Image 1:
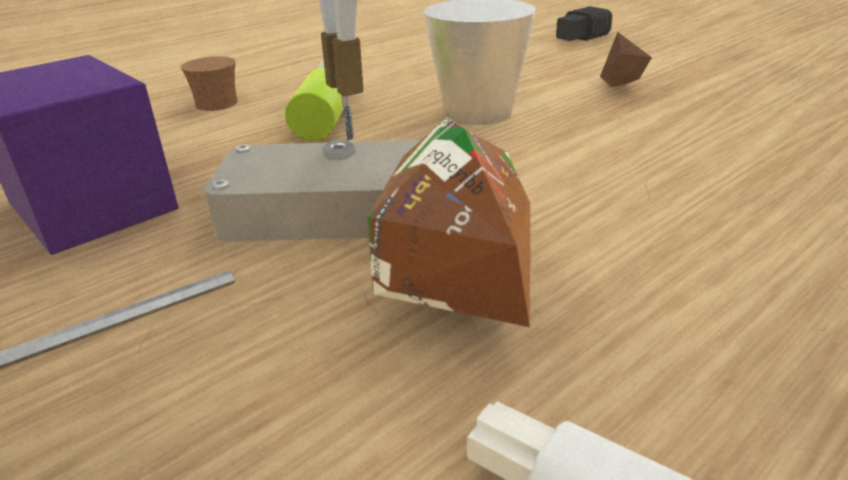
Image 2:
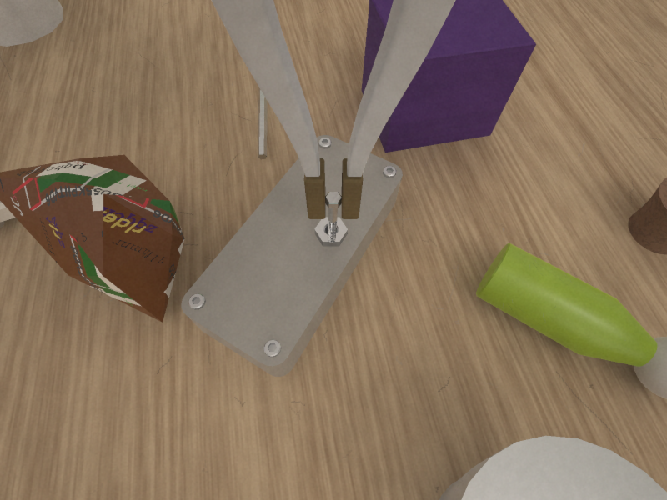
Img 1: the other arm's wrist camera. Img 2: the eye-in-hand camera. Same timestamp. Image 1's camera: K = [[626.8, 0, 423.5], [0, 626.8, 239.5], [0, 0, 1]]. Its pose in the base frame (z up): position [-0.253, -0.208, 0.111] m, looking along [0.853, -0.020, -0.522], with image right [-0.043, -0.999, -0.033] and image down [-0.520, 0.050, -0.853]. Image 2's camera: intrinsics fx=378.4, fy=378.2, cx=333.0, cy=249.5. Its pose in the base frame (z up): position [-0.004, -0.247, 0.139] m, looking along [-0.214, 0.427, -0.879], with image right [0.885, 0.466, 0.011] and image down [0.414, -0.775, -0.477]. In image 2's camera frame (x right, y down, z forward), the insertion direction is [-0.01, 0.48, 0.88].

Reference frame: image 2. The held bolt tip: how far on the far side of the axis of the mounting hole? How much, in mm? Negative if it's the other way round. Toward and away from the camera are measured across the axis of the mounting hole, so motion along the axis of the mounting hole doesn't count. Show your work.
Image 2: bottom at (331, 239), mounting hole at (331, 229)
Image 1: bottom at (350, 139), mounting hole at (338, 145)
Let g be the gap along the axis, d the offset away from image 2's camera, and s the offset to the right in image 2
s ≈ 0.2 mm
In image 2 it looks -3.6 mm out along the axis: 0.52 g + 0.85 d = -3.6
In image 1 it looks 2.1 mm out along the axis: 0.92 g - 0.13 d + 0.36 s = 2.1
Solving: g = 1.5 mm, d = -5.1 mm
Answer: -5.1
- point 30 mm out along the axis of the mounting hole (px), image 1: (329, 64)
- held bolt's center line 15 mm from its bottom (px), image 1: (345, 99)
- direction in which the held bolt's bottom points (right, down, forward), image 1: [0.05, 0.86, 0.51]
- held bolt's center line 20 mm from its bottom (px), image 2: (333, 206)
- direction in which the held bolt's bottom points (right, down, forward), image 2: [-0.03, 0.49, 0.87]
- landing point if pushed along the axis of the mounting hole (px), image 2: (331, 241)
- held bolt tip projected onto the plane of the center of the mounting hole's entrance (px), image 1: (350, 142)
